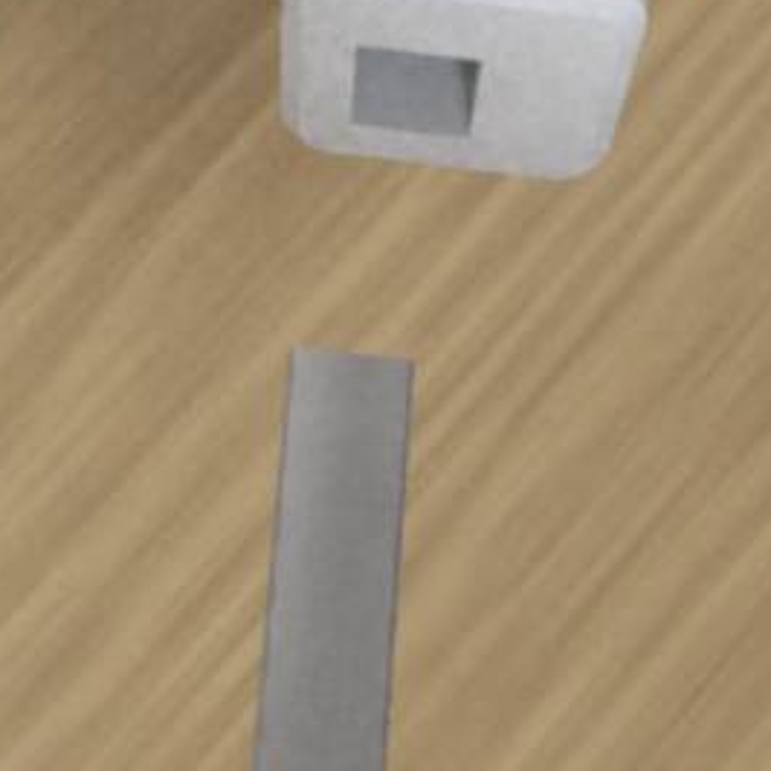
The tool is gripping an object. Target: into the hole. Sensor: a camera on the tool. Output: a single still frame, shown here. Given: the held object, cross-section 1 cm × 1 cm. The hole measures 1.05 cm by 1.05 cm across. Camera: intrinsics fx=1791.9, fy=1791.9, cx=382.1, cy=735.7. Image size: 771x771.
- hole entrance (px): (414, 93)
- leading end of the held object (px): (349, 380)
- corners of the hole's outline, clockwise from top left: (356, 45), (482, 61), (469, 138), (350, 124)
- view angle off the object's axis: 65 deg
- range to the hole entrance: 16.2 cm
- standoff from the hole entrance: 26.9 mm
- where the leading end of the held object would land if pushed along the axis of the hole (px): (381, 101)
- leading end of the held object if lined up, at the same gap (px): (383, 374)
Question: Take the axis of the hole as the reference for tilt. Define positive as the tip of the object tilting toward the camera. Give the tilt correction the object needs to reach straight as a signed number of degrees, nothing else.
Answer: -3
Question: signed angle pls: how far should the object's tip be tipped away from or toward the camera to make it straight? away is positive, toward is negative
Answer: +3°
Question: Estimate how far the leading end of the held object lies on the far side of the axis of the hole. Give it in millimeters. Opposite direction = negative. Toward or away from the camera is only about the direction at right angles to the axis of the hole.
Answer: 1.6
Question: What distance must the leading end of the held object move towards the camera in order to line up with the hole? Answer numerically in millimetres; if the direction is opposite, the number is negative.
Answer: 1.6
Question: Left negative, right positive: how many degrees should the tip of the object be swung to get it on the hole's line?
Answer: 2°
